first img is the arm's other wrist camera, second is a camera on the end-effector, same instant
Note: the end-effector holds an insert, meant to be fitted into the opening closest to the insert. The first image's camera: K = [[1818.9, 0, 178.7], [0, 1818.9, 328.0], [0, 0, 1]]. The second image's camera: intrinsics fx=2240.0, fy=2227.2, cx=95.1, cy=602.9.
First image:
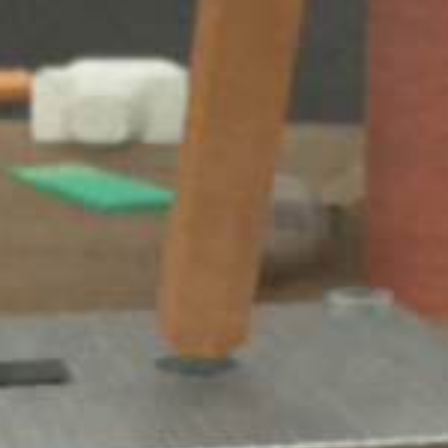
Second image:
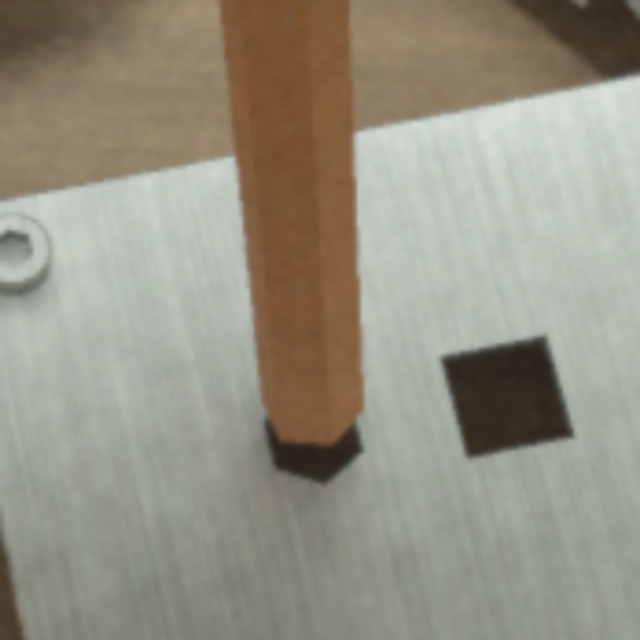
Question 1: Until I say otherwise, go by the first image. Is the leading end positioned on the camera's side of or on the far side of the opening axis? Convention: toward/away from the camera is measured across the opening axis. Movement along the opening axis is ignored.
camera's side

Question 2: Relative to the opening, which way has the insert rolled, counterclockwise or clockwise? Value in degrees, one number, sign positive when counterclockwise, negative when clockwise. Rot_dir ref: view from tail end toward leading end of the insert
8

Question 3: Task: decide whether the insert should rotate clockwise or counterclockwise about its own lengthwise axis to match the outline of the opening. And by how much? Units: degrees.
8 degrees clockwise

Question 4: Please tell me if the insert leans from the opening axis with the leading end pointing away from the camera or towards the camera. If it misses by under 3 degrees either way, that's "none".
away

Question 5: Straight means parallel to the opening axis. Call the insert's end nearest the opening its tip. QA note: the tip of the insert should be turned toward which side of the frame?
Right

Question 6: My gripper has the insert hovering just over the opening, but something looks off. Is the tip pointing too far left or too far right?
Too far left.
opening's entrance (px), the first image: (196, 364)
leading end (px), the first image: (200, 334)
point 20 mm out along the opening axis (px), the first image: (197, 138)
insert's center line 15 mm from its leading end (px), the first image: (224, 179)
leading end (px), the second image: (312, 405)
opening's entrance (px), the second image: (313, 435)
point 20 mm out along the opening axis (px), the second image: (339, 345)
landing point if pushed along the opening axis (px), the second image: (309, 418)
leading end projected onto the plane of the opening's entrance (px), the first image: (200, 368)

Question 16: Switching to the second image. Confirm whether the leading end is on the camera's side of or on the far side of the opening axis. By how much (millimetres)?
1 mm to the far side

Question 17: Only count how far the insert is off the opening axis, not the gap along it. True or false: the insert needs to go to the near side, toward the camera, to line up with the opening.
True

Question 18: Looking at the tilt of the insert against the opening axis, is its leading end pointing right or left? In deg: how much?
11 degrees right

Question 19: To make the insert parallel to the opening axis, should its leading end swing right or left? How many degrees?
11 degrees left
